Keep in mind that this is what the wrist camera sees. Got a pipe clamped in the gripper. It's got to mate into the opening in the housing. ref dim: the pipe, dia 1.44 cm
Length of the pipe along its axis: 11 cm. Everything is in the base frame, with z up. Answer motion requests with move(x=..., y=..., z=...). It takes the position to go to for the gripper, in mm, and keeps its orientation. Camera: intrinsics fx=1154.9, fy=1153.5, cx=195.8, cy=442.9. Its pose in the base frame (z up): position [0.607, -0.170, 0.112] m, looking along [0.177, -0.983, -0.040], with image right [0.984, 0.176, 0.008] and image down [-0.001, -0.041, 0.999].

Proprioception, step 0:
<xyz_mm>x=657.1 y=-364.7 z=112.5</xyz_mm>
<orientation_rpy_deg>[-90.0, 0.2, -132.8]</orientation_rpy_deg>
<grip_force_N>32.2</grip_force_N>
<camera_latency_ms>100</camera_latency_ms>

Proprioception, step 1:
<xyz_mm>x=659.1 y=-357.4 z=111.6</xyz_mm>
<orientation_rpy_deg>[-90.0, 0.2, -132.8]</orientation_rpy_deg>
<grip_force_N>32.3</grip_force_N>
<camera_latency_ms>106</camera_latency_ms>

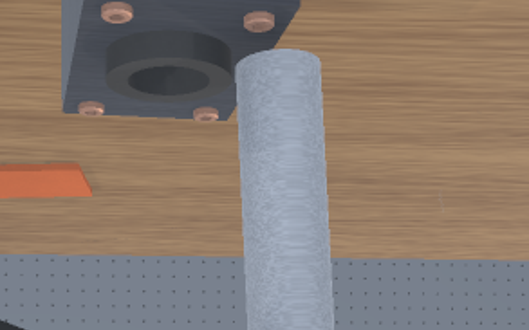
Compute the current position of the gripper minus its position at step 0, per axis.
x=2.0 y=7.3 z=-0.9
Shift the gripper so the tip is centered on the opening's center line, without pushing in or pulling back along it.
move(x=642.1, y=-368.6, z=111.6)
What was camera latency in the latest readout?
106 ms
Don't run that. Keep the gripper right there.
move(x=659.1, y=-357.4, z=111.6)
